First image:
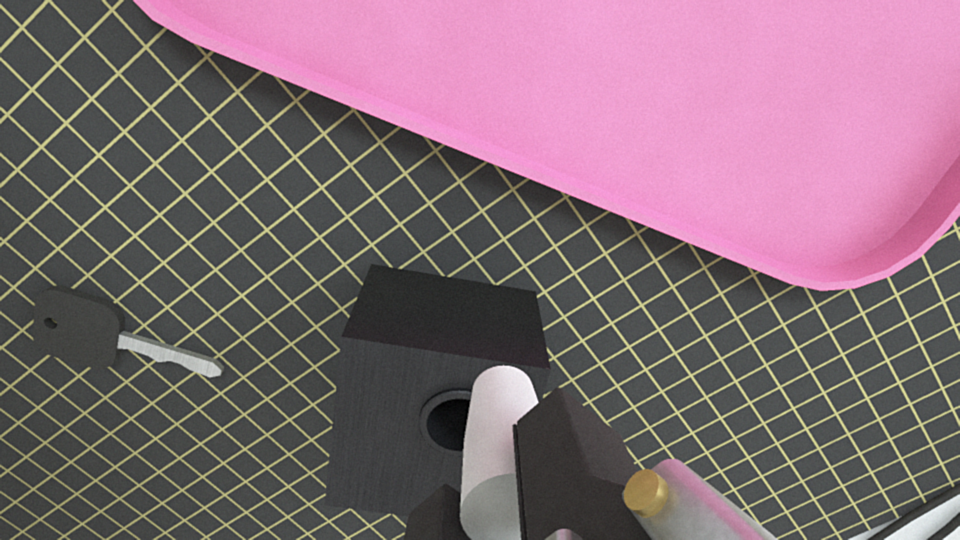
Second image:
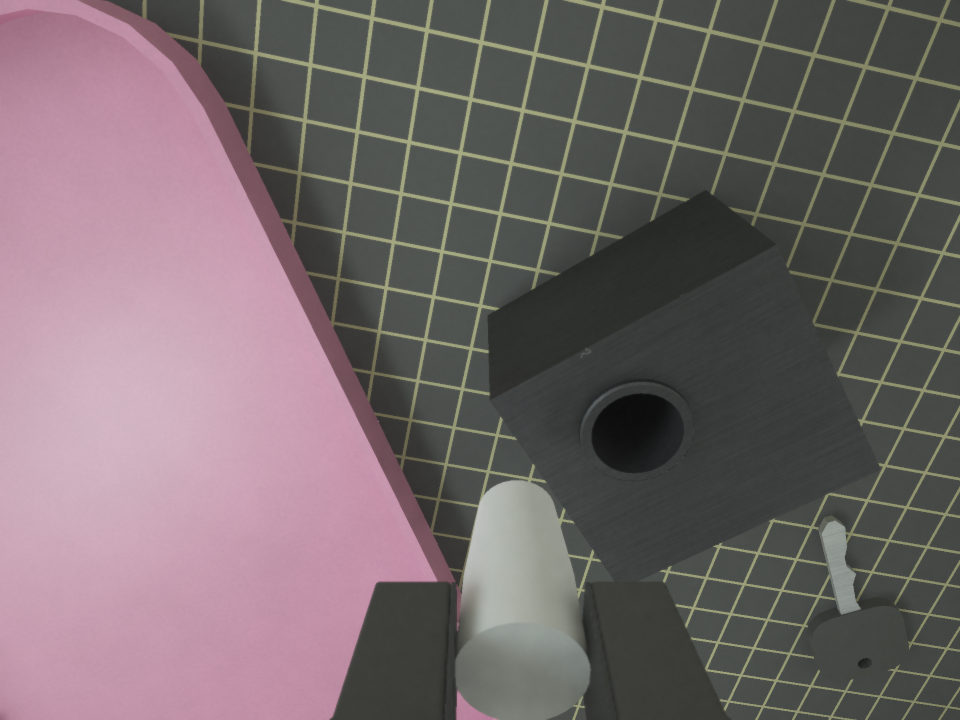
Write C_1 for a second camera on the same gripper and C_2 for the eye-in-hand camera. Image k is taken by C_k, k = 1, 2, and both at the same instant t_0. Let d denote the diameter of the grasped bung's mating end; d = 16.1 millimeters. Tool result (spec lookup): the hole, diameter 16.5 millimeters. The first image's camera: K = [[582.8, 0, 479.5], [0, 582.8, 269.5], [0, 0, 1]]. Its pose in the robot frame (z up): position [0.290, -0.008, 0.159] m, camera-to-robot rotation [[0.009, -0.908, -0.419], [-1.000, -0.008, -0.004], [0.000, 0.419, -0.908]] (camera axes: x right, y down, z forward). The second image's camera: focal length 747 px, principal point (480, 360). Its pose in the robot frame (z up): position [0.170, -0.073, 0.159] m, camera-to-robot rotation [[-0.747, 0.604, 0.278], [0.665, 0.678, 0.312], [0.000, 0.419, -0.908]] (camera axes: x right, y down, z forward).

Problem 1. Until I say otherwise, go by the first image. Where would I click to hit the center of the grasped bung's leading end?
(502, 391)
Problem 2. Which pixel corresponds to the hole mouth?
(459, 425)
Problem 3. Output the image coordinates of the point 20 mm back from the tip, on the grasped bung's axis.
(508, 456)
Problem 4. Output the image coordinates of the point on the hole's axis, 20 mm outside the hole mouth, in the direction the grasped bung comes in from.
(456, 486)
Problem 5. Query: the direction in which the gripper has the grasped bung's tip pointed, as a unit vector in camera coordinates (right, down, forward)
[-0.02, -0.40, 0.92]
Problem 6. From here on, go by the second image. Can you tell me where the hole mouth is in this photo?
(637, 434)
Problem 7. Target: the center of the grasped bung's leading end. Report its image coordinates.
(516, 512)
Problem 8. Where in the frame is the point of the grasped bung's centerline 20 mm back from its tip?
(519, 598)
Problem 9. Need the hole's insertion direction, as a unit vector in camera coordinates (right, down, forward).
[0.00, -0.42, 0.91]
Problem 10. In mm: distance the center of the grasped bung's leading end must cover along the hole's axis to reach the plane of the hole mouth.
14 mm
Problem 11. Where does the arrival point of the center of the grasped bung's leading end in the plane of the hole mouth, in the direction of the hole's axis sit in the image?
(513, 465)
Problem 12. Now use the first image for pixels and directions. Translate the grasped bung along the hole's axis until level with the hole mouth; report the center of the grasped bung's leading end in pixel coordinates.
(500, 354)
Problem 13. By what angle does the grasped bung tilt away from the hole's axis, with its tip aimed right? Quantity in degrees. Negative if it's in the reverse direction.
-1
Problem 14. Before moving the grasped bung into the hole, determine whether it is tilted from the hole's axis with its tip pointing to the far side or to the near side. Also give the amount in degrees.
1 deg to the far side
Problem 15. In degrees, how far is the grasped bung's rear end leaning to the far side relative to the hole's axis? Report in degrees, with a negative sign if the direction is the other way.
-1
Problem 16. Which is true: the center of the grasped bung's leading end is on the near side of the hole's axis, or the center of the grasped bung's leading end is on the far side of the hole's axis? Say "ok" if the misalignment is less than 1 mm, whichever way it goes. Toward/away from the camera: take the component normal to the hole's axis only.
near side
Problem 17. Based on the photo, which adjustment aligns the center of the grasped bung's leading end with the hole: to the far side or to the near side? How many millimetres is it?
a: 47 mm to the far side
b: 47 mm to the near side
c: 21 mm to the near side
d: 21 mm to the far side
d
